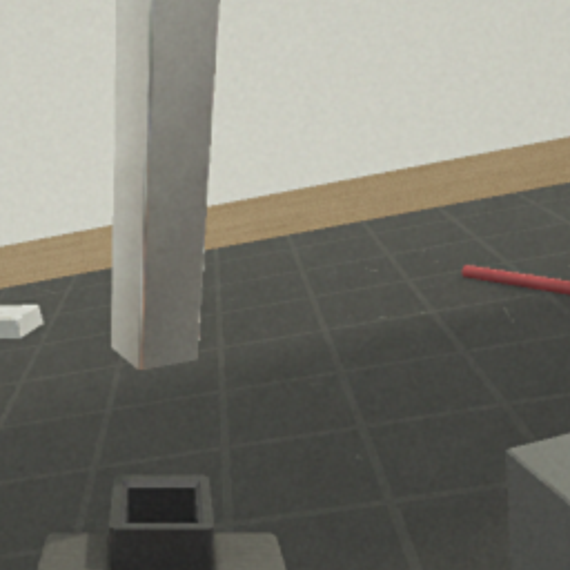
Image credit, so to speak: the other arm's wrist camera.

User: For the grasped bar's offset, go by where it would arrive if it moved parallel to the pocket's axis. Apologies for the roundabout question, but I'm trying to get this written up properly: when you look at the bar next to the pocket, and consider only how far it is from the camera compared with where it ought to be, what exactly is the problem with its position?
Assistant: It's too far from the camera

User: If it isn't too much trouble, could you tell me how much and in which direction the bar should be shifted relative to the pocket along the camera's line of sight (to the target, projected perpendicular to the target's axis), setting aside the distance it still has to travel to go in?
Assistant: 10 mm toward the camera

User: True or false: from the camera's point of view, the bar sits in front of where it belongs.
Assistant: False

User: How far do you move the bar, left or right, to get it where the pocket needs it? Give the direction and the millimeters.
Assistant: 1 mm right

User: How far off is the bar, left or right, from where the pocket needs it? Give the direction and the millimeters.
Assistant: 1 mm left

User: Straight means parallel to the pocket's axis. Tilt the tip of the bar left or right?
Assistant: Right

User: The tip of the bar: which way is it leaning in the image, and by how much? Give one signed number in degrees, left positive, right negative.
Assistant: 2°

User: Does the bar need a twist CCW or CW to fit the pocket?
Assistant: It needs a 28° twist CW.

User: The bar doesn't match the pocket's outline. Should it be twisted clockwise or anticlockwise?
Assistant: clockwise

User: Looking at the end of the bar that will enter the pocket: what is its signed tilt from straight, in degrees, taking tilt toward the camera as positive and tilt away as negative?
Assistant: -2°

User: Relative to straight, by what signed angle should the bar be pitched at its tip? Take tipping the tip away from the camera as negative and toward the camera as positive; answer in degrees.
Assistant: +2°
